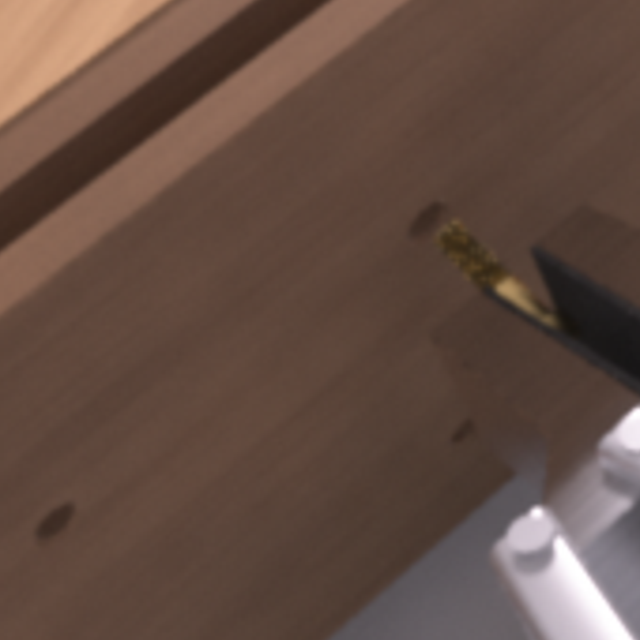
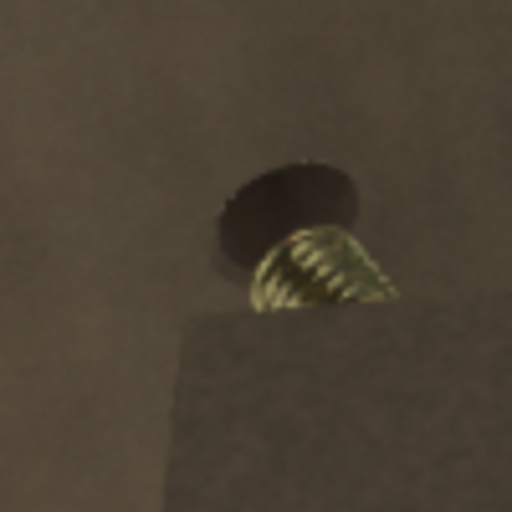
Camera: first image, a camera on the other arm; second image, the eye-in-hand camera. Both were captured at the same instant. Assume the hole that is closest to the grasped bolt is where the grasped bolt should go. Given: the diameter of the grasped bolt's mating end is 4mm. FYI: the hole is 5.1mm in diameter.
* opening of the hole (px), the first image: (427, 222)
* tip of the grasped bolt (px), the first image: (445, 231)
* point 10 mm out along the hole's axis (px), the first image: (489, 278)
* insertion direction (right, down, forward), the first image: [-0.71, -0.64, 0.29]
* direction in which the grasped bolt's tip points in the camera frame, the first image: [-0.70, -0.70, 0.11]
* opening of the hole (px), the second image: (292, 227)
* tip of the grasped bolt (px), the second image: (302, 269)
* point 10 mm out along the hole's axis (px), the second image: (385, 444)
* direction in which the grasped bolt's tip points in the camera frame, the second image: [-0.52, -0.60, 0.61]
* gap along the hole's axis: 2.4 mm
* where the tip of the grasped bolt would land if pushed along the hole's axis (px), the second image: (281, 219)
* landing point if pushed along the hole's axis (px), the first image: (431, 218)
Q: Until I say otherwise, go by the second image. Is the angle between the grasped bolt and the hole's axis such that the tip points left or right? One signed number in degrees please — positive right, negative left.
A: -11
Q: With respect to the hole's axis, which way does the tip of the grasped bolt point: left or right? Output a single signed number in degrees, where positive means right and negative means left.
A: -11
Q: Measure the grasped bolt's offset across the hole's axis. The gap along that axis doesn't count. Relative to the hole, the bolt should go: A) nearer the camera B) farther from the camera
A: B
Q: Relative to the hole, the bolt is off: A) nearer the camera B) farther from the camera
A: A
